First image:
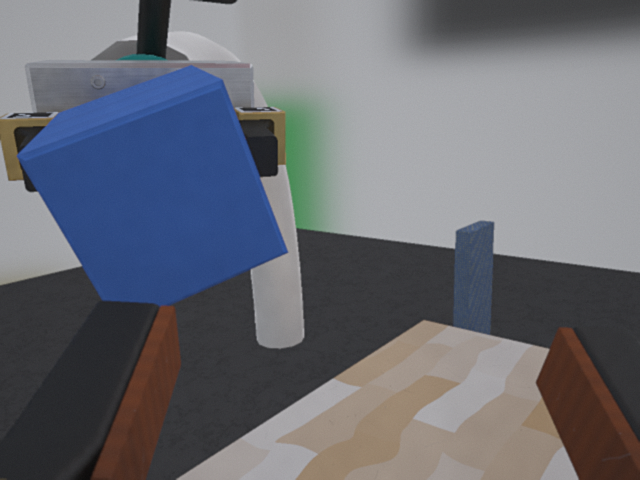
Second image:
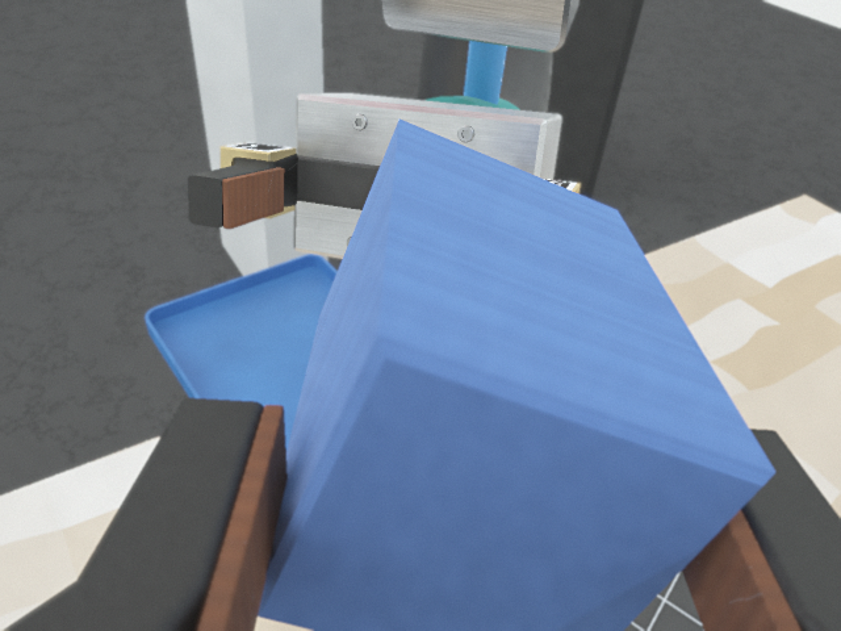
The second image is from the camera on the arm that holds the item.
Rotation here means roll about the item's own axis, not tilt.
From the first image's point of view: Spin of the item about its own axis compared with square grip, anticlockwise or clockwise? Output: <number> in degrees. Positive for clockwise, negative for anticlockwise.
-19
